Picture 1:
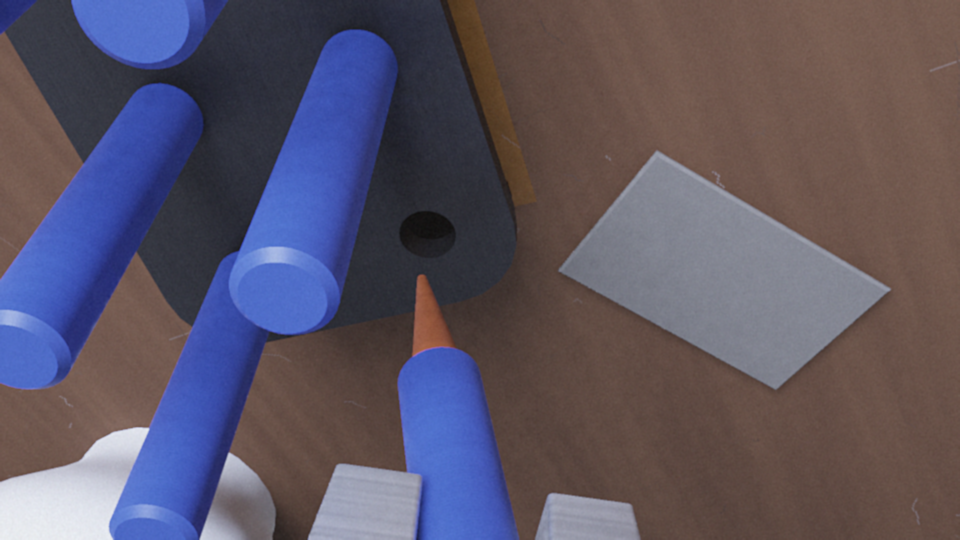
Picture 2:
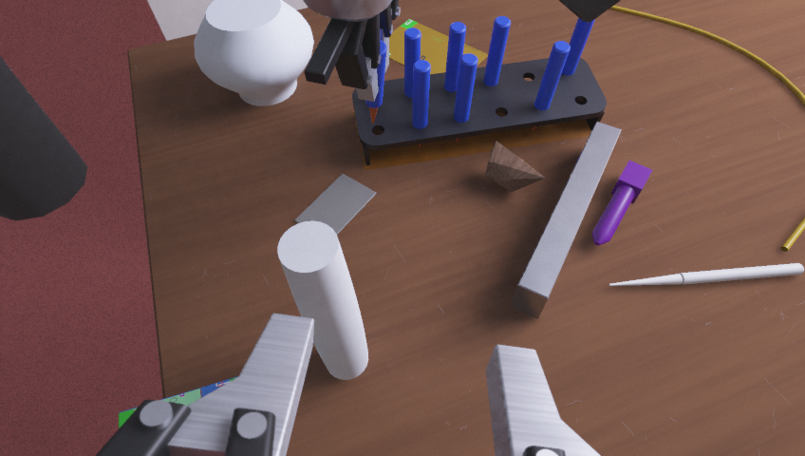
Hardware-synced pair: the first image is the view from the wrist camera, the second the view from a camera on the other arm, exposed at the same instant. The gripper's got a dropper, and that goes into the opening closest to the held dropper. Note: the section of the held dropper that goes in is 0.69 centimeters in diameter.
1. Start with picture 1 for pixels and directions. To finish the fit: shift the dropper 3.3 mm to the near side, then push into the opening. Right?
No. Tilt the dropper's tail end 9.1° left and 8.2° to the far side, pivoting on its tip. Then make that move, and push it straight in.
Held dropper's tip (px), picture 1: (422, 278)
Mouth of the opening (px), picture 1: (427, 234)
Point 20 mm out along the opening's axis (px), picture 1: (414, 318)
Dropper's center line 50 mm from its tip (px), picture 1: (463, 518)
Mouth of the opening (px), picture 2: (378, 130)
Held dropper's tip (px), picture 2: (372, 122)
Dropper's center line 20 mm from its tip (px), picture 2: (373, 106)
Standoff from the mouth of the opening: 6.6 mm
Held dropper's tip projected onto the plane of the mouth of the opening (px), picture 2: (373, 129)
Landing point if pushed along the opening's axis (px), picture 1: (425, 252)

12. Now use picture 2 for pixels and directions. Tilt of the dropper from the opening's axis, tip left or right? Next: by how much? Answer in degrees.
Left, 4.4°

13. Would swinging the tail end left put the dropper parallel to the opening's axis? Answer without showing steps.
Yes
